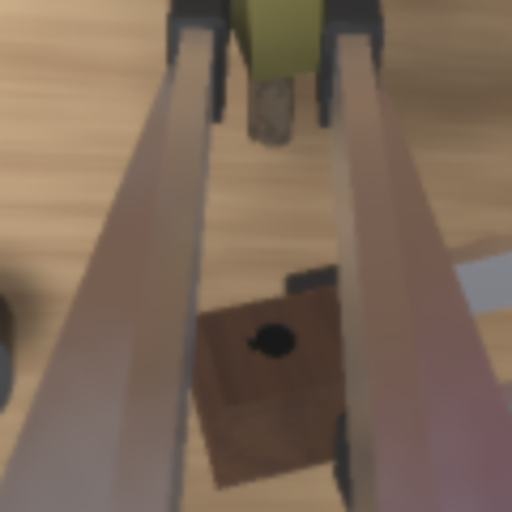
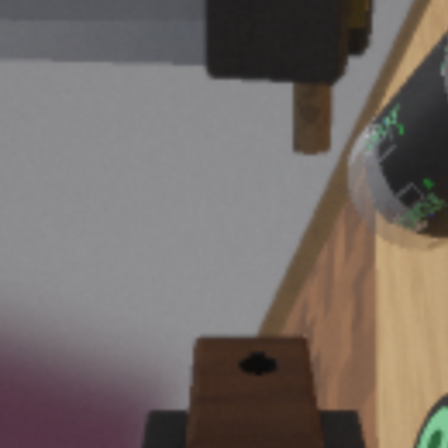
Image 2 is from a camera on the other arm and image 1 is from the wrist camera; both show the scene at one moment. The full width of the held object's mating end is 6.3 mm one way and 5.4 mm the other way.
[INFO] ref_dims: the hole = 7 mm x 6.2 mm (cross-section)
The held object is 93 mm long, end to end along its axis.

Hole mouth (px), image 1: [275, 339]
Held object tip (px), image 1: [273, 135]
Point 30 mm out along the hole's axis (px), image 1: [283, 195]
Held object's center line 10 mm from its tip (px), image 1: [273, 80]
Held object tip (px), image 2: [311, 150]
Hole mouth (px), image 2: [258, 364]
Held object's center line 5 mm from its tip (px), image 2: [312, 112]
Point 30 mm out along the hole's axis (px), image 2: [260, 182]
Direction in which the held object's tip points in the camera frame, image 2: [0.03, 0.85, 0.52]
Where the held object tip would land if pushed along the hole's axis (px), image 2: [301, 365]
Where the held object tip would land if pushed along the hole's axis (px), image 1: [265, 302]

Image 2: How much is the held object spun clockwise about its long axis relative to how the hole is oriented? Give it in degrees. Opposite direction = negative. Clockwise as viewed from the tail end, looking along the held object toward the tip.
1.5

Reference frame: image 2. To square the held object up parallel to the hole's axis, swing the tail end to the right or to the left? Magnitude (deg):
1.8° right

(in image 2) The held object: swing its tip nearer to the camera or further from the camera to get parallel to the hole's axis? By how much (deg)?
2.5° further

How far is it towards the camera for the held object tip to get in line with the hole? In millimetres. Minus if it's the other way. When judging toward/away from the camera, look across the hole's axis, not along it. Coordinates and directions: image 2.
-0.1

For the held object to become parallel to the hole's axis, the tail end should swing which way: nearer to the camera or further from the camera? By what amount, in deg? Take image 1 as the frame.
2.4° further
